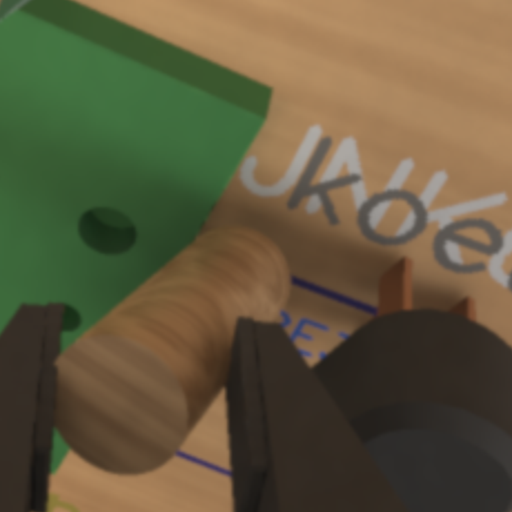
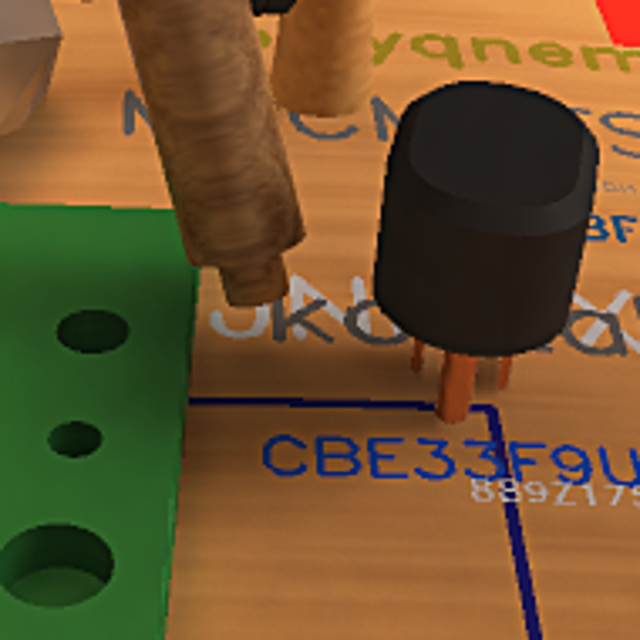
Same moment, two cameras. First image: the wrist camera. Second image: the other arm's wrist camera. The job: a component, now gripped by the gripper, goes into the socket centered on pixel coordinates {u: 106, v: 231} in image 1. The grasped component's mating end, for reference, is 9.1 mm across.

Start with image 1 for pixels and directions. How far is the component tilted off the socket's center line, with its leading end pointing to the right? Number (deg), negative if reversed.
+13
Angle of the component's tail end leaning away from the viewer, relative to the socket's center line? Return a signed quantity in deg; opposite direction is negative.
-20
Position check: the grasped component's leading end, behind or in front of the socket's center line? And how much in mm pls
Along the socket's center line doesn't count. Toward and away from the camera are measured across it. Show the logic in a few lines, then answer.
Image 1: leading end at (247,265), socket at (106,231)
Image 2: leading end at (258,296), socket at (92,331)
Let g be the gap along the axis, d the offset away from image 1's camera, and s the offset to the right in image 1
s ≈ 23.5 mm
In image 1 it looks -2.7 mm out along the axis: 0.64 g + 0.76 d - 0.08 s = -2.7
In image 2 it looks 4.6 mm out along the axis: 0.79 g - 0.62 d + 0.05 s = 4.6
Solving: g = 2.1 mm, d = -2.8 mm
So: In front, 2.8 mm
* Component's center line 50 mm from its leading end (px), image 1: (146,372)
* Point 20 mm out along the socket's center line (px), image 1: (78,309)
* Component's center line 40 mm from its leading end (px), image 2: (190,25)
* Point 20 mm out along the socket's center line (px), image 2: (90,213)
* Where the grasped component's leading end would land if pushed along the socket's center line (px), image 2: (258,308)
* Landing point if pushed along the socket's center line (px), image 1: (249,257)
